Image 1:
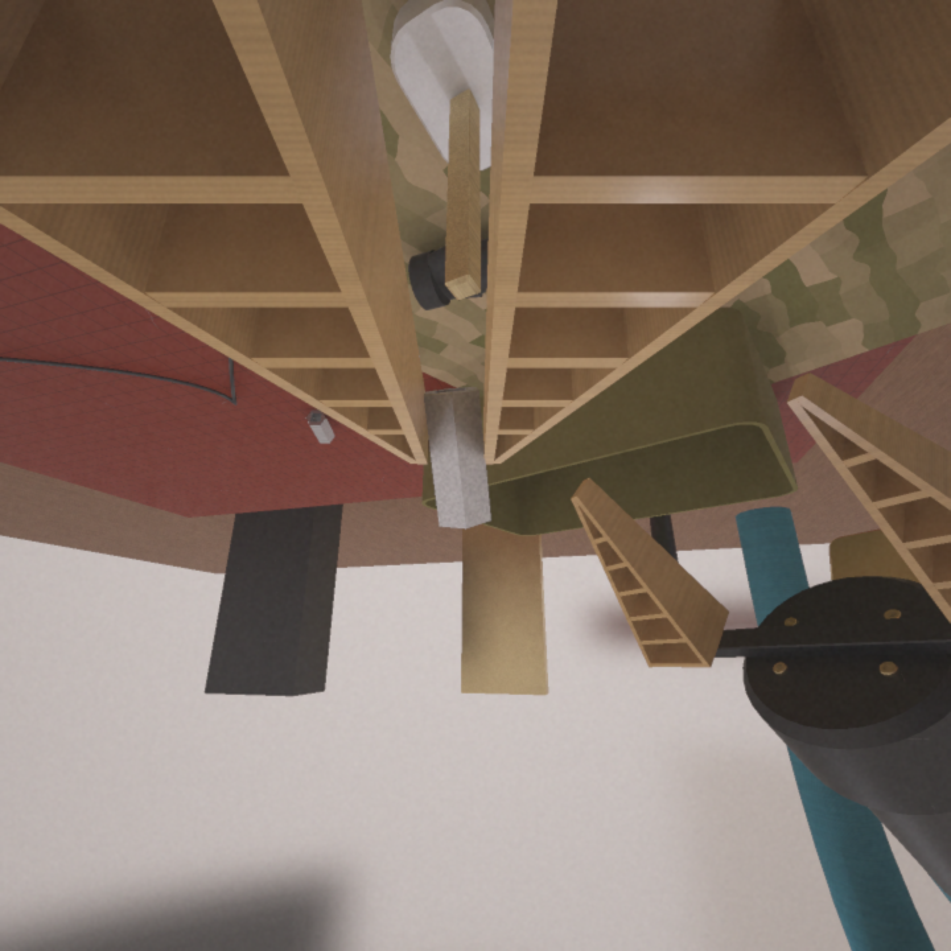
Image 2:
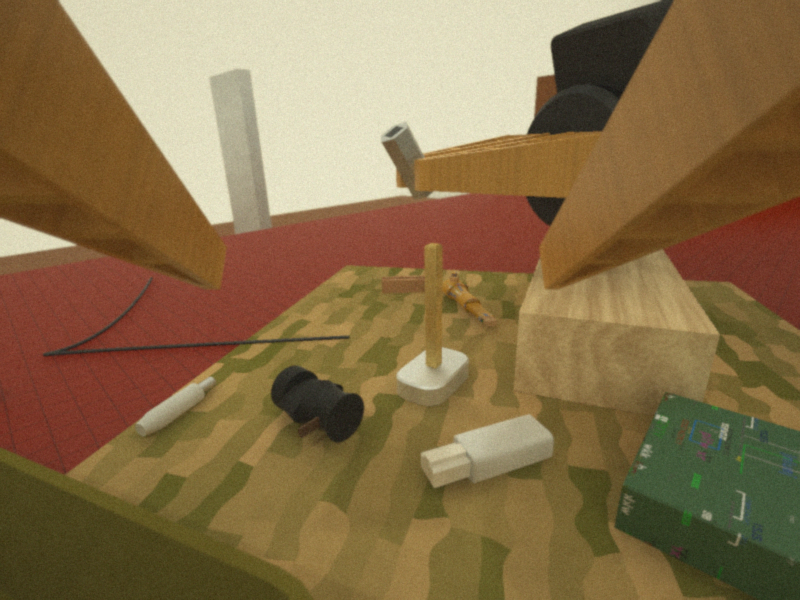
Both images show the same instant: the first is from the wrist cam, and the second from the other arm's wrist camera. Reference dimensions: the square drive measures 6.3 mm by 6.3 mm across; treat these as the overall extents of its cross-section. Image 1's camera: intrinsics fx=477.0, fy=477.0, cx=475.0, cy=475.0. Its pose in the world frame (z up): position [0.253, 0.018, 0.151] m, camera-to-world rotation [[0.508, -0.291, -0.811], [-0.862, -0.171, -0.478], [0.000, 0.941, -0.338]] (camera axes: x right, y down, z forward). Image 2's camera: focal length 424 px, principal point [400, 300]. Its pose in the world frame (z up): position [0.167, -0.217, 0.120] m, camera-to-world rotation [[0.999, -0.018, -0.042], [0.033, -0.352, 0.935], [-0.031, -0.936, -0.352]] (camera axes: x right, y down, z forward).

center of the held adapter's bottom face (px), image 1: [450, 390]
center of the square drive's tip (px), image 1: [463, 291]
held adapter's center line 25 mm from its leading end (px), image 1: [462, 500]
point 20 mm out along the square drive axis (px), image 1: [462, 366]
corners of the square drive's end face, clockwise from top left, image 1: [447, 287], [467, 279], [478, 294], [458, 301]
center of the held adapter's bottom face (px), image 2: [425, 190]
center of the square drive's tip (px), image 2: [433, 244]
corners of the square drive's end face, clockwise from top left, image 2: [425, 245], [431, 242], [441, 243], [435, 246]
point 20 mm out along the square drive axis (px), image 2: [433, 200]
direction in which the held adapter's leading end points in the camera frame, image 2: [0.47, 0.63, 0.61]
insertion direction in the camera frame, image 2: [0.03, 0.94, 0.35]
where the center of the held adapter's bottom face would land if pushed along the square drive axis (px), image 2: [426, 244]
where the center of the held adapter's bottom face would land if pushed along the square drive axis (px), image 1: [452, 298]
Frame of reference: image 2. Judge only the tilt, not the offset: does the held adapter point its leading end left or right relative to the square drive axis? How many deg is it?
right, 25°
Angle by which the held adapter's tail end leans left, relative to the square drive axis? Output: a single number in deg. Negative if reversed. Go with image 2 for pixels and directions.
25
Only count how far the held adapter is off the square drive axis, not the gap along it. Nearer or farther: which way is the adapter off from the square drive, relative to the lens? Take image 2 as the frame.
Farther
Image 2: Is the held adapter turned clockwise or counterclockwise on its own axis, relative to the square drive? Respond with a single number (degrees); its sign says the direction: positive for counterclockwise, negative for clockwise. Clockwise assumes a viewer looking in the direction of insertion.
-30
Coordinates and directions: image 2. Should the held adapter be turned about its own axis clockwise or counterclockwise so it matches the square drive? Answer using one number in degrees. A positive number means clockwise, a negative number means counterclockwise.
-30
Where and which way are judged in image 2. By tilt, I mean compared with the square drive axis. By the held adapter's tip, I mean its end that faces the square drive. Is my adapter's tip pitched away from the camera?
Yes.
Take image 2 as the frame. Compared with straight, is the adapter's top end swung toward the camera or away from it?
The top end is swung toward the camera.
